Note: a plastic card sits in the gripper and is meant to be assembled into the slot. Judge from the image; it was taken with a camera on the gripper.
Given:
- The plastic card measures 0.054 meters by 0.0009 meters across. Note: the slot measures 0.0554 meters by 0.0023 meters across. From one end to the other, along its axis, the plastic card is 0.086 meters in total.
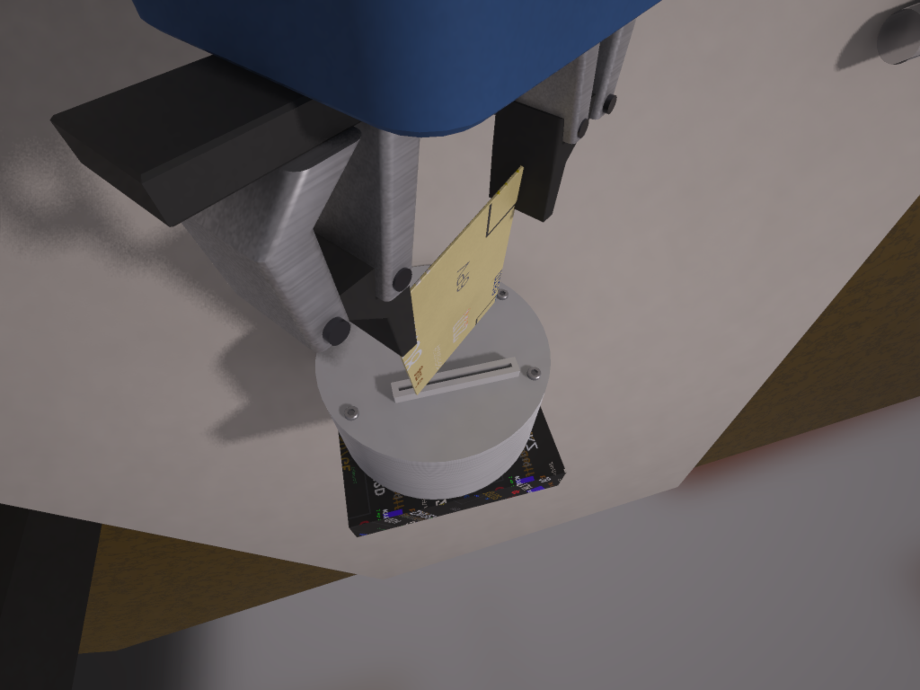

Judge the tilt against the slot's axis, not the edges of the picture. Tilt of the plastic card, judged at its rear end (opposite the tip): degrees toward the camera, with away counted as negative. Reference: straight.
16.4°
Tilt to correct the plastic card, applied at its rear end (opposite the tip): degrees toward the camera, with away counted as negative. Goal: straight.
-16.4°
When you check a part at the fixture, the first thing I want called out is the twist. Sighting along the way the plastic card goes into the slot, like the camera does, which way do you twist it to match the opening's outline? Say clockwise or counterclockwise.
clockwise
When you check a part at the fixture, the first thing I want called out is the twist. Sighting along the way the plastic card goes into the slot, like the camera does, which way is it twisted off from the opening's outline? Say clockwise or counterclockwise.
counterclockwise
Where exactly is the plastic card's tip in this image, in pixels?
(457,345)
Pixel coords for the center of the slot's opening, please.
(456,376)
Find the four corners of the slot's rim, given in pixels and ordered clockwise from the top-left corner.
(398,386), (510,363), (512,366), (399,390)
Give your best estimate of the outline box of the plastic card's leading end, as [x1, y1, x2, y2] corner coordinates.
[417, 302, 493, 392]
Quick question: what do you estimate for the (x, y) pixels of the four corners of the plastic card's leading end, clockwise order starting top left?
(492,302), (493,303), (419,392), (417,391)
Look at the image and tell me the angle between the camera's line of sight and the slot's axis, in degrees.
30.5
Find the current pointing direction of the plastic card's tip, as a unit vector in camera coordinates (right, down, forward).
[-0.01, 0.31, 0.95]
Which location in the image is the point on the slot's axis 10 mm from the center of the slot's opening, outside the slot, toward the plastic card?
(456,365)
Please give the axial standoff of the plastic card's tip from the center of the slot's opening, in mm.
25.9
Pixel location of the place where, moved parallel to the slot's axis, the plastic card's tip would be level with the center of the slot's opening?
(456,376)
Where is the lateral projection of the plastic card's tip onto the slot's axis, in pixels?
(456,345)
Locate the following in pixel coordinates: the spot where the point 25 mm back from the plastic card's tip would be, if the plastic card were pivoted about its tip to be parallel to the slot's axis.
(457,308)
